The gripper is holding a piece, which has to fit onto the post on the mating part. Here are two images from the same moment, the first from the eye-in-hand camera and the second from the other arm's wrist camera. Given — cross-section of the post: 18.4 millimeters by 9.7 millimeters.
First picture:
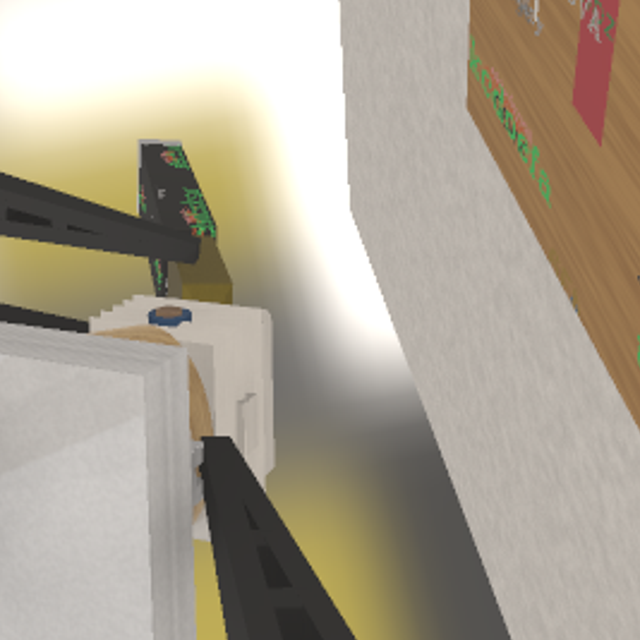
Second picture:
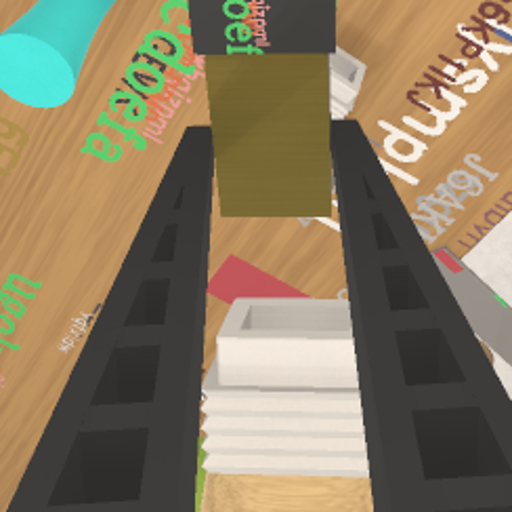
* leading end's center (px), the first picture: [221, 383]
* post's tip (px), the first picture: [207, 333]
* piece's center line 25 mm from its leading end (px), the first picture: [148, 436]
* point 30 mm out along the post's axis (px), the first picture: [226, 396]
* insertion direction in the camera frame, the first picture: [-0.06, -0.20, 0.98]
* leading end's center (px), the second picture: [298, 317]
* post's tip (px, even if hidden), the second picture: [278, 201]
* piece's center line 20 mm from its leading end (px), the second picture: [300, 425]
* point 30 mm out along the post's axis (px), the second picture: [285, 312]
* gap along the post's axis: 30.2 mm
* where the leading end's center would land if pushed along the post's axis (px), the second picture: [292, 206]
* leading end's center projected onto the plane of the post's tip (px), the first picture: [202, 321]

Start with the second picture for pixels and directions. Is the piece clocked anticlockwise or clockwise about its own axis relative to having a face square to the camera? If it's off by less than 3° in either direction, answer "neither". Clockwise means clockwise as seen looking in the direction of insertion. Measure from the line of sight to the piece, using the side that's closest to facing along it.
anticlockwise

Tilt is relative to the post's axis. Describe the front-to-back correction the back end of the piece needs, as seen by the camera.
Leaning away from the camera

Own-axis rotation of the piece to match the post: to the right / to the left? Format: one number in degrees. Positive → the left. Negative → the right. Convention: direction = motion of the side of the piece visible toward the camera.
-3.9

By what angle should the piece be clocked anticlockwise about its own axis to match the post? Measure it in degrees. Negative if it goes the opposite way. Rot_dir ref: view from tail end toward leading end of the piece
-3.9

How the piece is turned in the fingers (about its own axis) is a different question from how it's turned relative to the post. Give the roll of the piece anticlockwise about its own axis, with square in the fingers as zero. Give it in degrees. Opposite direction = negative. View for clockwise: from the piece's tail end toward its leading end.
3.6

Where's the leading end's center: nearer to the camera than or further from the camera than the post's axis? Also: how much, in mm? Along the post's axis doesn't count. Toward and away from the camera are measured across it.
1.2 mm nearer

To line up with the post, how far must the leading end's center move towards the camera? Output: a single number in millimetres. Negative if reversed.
-1.2

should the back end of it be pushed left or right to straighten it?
right

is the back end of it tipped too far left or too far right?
left
